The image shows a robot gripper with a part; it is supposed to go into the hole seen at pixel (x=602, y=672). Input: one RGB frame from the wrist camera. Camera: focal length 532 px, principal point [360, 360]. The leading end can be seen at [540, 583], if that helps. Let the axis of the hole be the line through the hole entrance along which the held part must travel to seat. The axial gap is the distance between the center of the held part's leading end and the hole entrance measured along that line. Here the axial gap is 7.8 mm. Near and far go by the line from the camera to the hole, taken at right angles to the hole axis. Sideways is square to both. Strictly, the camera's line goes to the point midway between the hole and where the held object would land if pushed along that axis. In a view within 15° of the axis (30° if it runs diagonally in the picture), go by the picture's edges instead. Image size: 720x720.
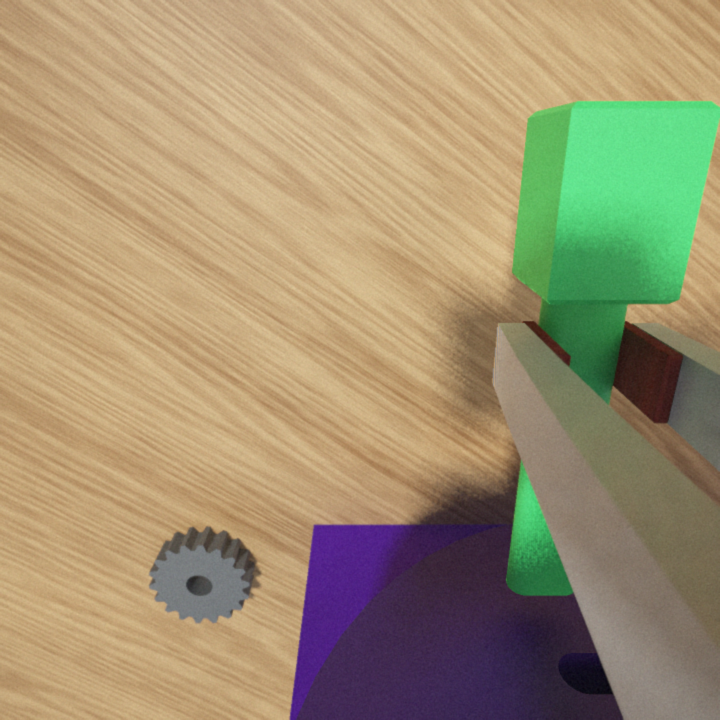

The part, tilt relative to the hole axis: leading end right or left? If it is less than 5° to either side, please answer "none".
none
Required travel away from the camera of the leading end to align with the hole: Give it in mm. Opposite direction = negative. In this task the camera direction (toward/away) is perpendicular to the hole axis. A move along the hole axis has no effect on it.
-10
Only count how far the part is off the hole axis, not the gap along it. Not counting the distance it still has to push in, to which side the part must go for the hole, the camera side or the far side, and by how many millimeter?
To the camera side, 10 mm.
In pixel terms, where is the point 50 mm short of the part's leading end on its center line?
[573, 370]
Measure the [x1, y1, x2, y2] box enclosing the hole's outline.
[558, 652, 647, 694]
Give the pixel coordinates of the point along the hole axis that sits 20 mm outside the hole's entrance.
[620, 593]
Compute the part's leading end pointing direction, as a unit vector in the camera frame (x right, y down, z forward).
[0.00, 0.93, 0.36]
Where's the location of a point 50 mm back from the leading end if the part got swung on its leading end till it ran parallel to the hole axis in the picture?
[573, 370]
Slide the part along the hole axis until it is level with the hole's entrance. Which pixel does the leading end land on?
[536, 610]
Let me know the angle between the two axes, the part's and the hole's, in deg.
0°
